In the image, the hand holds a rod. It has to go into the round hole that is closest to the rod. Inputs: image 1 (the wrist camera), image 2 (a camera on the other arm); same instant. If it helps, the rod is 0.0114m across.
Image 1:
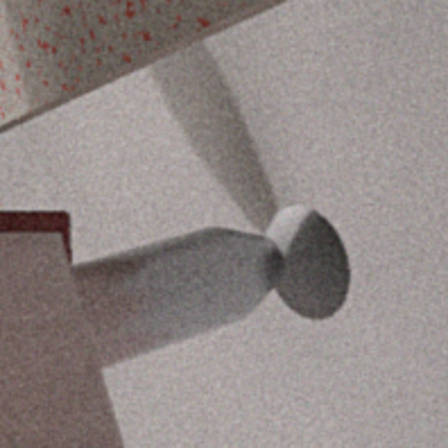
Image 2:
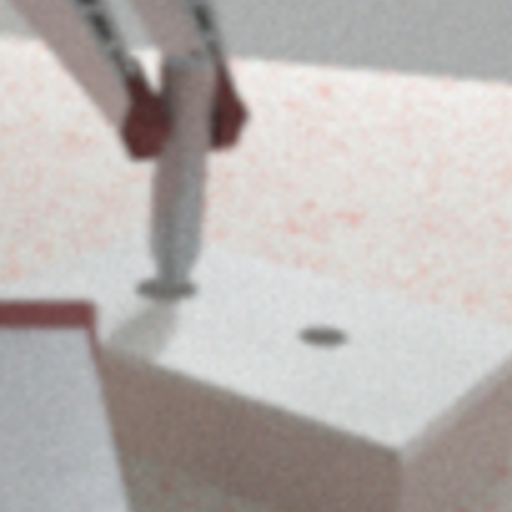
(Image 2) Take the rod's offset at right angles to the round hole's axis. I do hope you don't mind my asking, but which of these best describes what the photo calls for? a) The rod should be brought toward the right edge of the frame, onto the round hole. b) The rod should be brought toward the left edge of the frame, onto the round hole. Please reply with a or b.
b
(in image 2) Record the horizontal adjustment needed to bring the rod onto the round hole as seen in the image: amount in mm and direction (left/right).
1.3 mm left
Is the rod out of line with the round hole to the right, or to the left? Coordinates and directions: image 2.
right
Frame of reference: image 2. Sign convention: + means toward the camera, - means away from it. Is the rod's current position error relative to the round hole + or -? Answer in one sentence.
The error is +.
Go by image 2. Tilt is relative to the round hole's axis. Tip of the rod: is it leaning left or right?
Left.
